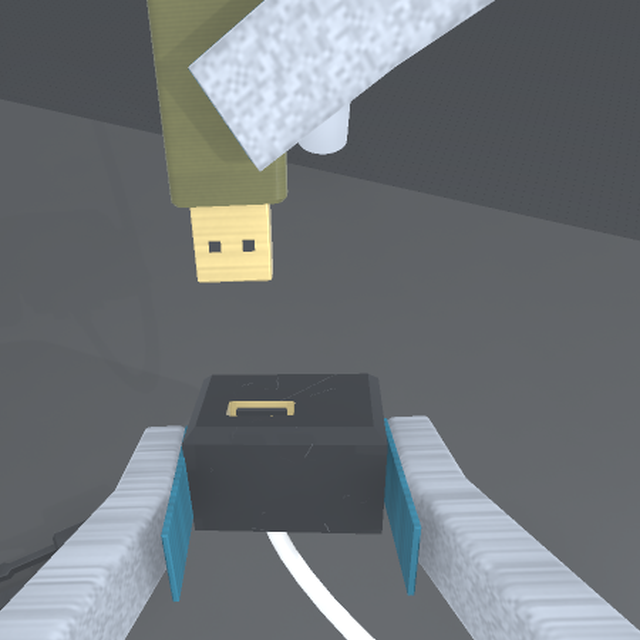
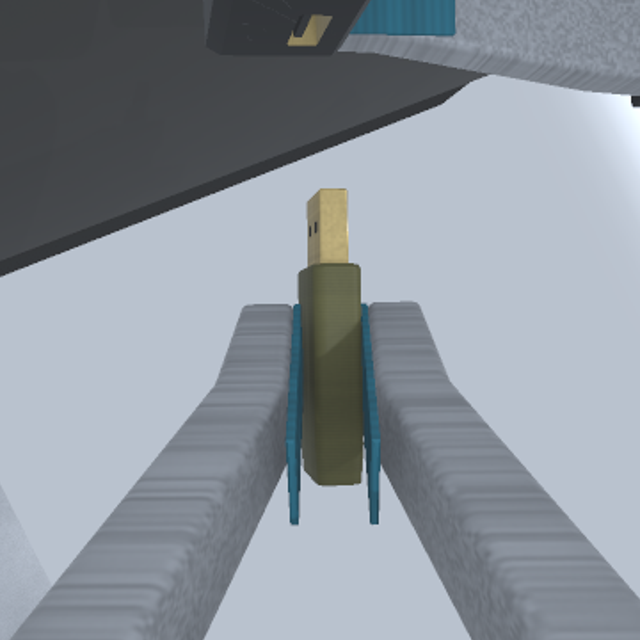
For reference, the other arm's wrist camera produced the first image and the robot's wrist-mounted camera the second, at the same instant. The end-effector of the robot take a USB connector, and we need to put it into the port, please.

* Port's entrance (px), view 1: (260, 408)
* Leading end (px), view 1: (236, 277)
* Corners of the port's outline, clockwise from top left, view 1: (229, 401), (295, 401), (293, 415), (225, 415)
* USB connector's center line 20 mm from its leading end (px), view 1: (226, 144)
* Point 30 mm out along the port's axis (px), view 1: (250, 250)
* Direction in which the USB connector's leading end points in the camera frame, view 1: [0.06, 0.86, 0.51]
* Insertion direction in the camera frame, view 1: [0.06, 0.84, 0.55]
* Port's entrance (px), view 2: (308, 31)
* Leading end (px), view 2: (326, 194)
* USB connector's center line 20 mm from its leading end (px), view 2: (328, 316)
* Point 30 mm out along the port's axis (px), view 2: (319, 216)
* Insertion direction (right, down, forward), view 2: [-0.06, -1.00, 0.03]
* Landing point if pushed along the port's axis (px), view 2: (317, 36)
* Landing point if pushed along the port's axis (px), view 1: (247, 413)
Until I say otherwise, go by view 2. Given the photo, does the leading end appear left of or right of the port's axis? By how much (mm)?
1.3 mm right
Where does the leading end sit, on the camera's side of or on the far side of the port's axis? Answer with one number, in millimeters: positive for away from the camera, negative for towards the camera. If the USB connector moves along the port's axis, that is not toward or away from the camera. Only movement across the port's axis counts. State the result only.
2.7
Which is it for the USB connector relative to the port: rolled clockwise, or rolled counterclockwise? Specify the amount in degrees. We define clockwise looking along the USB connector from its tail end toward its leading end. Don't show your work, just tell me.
1.1° counterclockwise
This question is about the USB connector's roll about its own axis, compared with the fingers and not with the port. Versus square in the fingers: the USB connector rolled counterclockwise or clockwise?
Clockwise
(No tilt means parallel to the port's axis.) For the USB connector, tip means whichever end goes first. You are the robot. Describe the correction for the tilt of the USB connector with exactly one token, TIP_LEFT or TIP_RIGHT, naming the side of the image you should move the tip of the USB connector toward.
TIP_LEFT
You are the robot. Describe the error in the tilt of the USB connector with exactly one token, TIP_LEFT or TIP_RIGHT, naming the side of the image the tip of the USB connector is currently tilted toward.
TIP_RIGHT
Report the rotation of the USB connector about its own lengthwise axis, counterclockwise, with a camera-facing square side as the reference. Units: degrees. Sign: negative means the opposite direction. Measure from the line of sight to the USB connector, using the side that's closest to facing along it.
-11.3
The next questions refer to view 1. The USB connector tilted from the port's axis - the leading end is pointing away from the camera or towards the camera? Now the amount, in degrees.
2.3° towards
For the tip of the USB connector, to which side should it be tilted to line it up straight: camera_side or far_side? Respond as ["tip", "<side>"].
["tip", "far_side"]
